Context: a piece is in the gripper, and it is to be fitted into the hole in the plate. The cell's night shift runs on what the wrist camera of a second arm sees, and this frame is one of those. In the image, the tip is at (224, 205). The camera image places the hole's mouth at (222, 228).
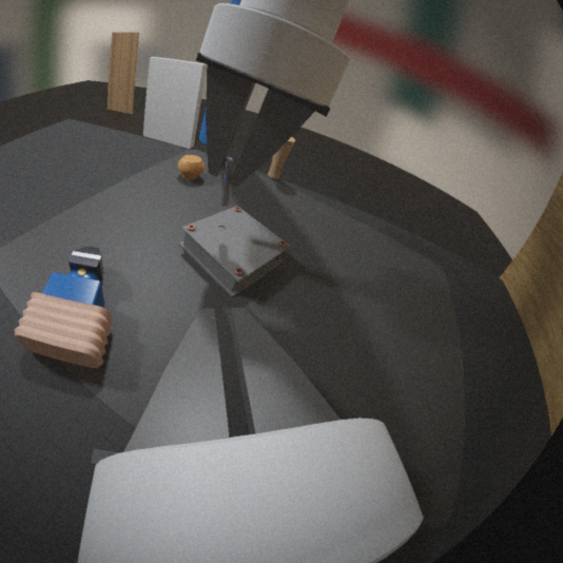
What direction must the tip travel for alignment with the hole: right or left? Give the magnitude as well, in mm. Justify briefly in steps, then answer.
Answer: Tip at (224, 205), hole at (222, 228)
Gap along the axis ≈ 25.7 mm
Pushed straight in, it lands at (217, 231)
Its miss has a component of 3.5 px left
Scale that way ≈ 1.19 px/mm
Offset = 3.5 / 1.19 = 2.9 mm
=> 2.9 mm right
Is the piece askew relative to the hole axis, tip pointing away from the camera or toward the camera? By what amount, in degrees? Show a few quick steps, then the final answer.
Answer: Tip at (224, 205)
30 mm back along its center line: (227, 169)
If it were straight, that would be at (233, 171)
The difference has a component of 0.3 px away from the camera
At about 0.59 px/mm, that's 0.3 / 0.59 = 0.5 mm
Its upper end leans asin(0.5 / 30) = 1° that way, so its tip points toward the camera
=> 1° toward
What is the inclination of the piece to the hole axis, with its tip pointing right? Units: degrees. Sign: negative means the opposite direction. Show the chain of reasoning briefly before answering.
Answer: Tip at (224, 205)
30 mm back along its center line: (227, 169)
If it were straight, that would be at (233, 171)
The difference has a component of 5.7 px left
At about 1.4 px/mm, that's 5.7 / 1.4 = 4.1 mm
Its upper end leans asin(4.1 / 30) = 8° that way, so its tip points right
=> 8
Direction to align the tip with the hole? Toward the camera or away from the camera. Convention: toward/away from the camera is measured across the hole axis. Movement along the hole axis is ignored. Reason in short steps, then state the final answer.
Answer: Tip at (224, 205), hole at (222, 228)
Gap along the axis ≈ 25.7 mm
Pushed straight in, it lands at (217, 231)
Its miss has a component of 4.0 px toward the camera
Scale that way ≈ 0.73 px/mm
Offset = 4.0 / 0.73 = 5.5 mm
=> away
